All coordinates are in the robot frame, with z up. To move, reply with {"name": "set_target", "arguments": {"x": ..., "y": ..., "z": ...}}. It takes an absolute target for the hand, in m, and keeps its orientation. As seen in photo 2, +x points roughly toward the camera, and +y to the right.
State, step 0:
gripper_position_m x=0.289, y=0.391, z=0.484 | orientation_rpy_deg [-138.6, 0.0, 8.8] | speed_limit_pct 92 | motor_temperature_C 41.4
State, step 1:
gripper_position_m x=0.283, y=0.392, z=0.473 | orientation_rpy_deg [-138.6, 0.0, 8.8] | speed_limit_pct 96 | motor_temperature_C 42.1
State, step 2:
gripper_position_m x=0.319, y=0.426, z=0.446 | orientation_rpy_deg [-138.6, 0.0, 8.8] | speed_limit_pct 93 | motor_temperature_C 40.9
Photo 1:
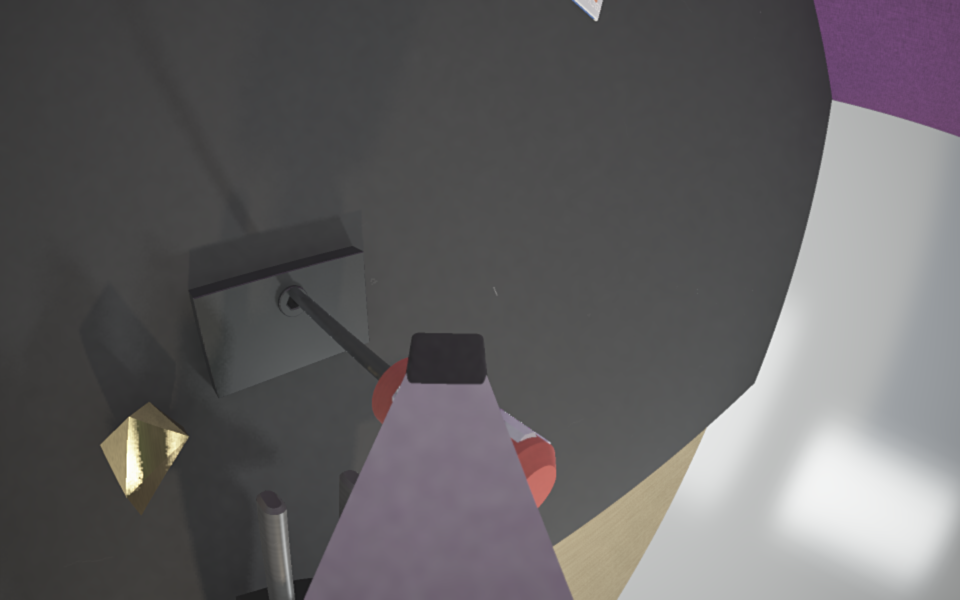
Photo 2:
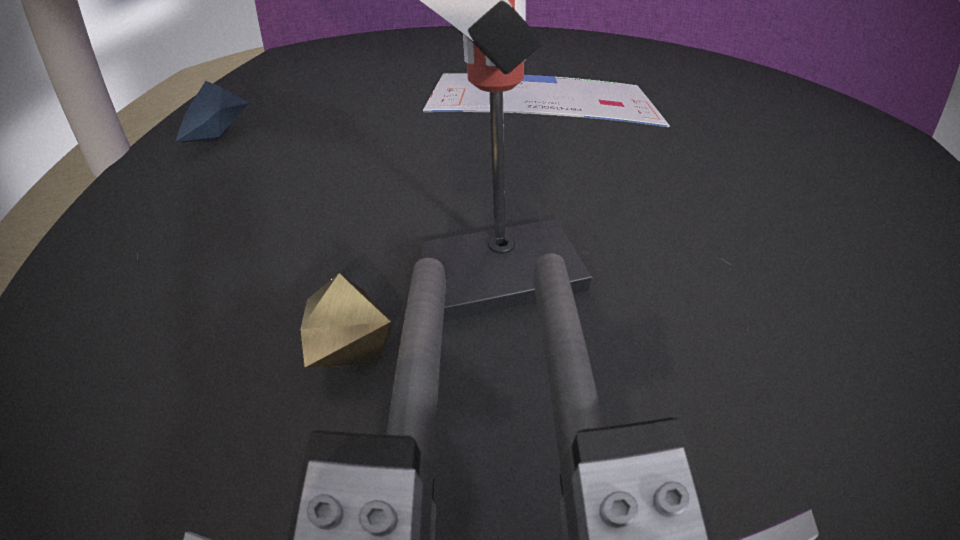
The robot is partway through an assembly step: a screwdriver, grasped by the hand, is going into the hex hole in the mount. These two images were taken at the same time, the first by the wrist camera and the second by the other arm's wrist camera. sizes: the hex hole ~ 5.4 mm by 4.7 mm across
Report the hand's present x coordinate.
0.319

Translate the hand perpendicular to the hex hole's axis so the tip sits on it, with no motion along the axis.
{"name": "set_target", "arguments": {"x": 0.323, "y": 0.426, "z": 0.446}}

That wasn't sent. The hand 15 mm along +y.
{"name": "set_target", "arguments": {"x": 0.319, "y": 0.441, "z": 0.446}}

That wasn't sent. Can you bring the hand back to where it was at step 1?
{"name": "set_target", "arguments": {"x": 0.283, "y": 0.392, "z": 0.473}}
